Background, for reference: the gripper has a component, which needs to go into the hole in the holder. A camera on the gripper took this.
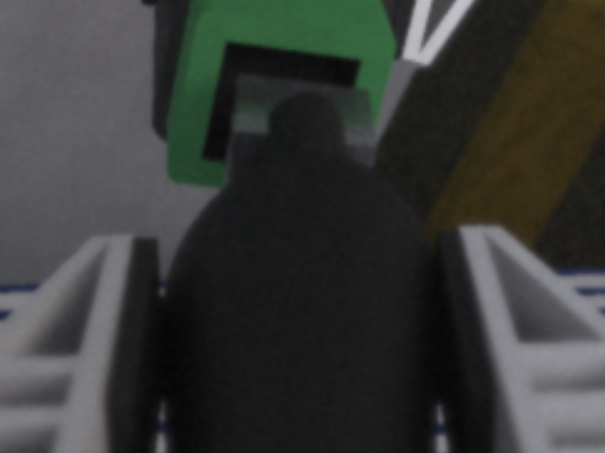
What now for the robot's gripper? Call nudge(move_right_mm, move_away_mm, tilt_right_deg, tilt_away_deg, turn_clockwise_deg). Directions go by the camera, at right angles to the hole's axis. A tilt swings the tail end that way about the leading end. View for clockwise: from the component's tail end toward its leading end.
nudge(-0.9, -1.5, 4, 4, 3)

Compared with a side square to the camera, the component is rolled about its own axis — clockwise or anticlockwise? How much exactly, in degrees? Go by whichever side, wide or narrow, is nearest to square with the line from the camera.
Clockwise, 10°

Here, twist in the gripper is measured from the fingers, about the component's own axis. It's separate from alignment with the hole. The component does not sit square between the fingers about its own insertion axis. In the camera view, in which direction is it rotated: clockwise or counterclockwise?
Clockwise

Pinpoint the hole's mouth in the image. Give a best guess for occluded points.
(280, 110)

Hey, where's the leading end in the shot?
(294, 136)

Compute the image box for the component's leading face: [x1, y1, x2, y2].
[226, 73, 364, 196]

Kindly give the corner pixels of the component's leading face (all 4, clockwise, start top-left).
(242, 73), (364, 89), (345, 196), (226, 181)

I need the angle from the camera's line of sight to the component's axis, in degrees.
29°

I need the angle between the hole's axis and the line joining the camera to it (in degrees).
32°

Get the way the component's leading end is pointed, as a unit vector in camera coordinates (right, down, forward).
[-0.02, -0.32, 0.95]

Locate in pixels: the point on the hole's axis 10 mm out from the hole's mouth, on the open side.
(290, 171)

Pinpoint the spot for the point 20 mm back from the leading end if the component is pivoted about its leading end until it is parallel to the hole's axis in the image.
(318, 277)

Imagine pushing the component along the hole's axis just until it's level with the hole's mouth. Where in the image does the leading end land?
(292, 122)
